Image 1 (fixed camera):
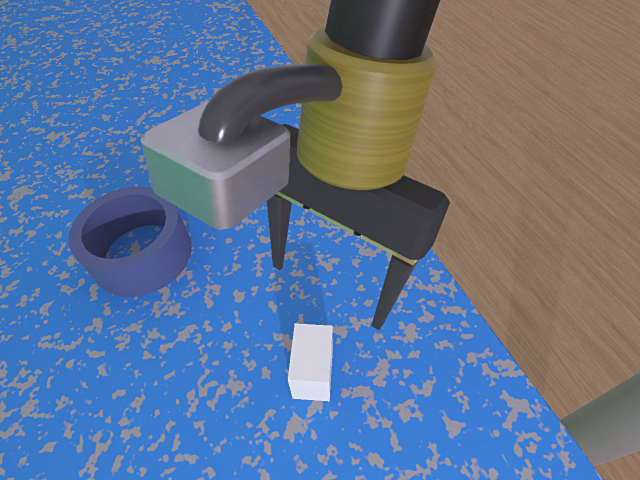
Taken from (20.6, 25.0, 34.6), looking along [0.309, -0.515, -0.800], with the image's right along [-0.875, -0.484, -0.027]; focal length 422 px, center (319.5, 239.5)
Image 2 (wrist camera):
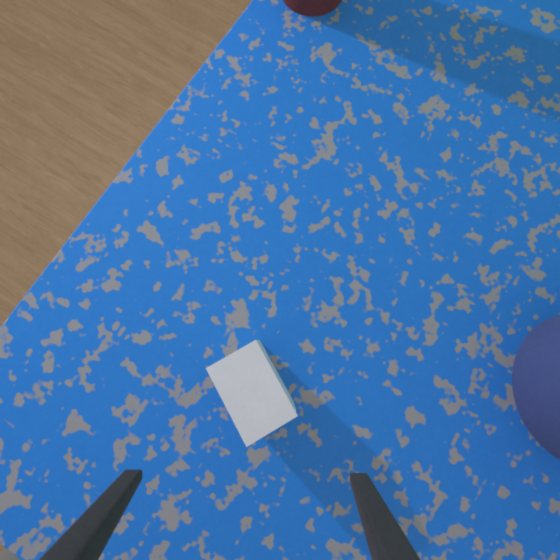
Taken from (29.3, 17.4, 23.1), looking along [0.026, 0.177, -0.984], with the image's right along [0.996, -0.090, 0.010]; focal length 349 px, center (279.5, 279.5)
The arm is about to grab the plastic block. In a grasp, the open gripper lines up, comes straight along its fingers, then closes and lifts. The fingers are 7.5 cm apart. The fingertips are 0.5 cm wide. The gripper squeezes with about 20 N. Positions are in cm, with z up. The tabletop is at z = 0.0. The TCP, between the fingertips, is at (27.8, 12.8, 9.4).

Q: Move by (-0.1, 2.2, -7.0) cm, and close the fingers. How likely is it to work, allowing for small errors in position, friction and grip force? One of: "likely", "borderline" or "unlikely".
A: likely

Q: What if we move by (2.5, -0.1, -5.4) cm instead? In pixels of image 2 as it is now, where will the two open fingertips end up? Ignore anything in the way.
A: (231, 431) and (376, 434)

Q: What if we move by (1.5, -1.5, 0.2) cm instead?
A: (184, 518) and (399, 521)

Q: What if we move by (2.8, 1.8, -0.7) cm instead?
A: (220, 411) and (411, 414)

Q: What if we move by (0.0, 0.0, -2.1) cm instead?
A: (161, 456) and (339, 459)

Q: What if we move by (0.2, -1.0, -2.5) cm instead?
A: (170, 478) and (346, 481)

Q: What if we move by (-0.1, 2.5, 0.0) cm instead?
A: (139, 402) and (339, 405)

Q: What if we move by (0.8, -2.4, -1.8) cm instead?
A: (181, 521) and (368, 523)
